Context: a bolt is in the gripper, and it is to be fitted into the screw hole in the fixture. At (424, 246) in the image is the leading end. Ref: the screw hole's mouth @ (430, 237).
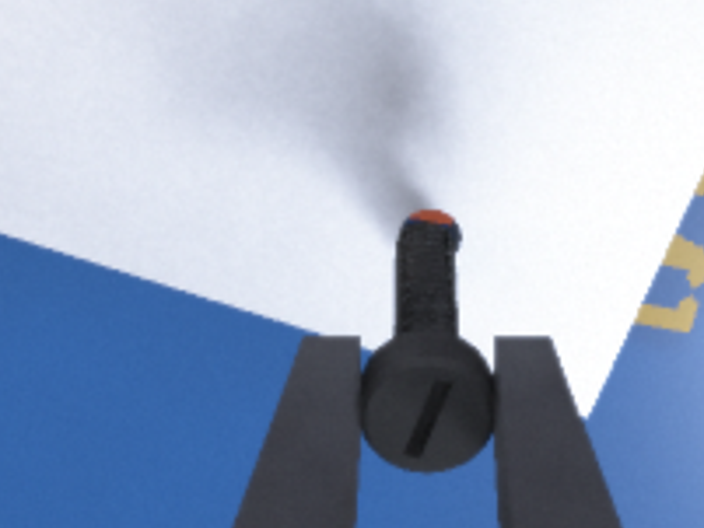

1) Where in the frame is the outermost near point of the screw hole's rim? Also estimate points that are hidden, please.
(430, 209)
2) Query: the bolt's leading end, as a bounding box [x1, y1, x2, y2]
[395, 220, 454, 272]
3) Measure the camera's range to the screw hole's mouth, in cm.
16.7 cm
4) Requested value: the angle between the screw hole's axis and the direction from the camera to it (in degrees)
25 degrees
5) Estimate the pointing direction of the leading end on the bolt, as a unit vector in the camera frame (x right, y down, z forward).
[-0.01, -0.44, 0.90]
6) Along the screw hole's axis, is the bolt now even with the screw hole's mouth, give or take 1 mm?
yes
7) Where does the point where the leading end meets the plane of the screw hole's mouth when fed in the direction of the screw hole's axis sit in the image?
(424, 245)
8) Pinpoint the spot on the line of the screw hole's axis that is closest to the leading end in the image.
(430, 238)
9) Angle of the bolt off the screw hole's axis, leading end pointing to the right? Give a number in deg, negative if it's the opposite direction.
0
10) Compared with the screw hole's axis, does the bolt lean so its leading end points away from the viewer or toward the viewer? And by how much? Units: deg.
toward, 1 degree
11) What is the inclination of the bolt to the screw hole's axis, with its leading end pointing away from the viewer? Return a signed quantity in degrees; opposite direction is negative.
-1
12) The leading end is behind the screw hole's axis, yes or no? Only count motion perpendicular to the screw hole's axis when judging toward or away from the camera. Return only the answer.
yes
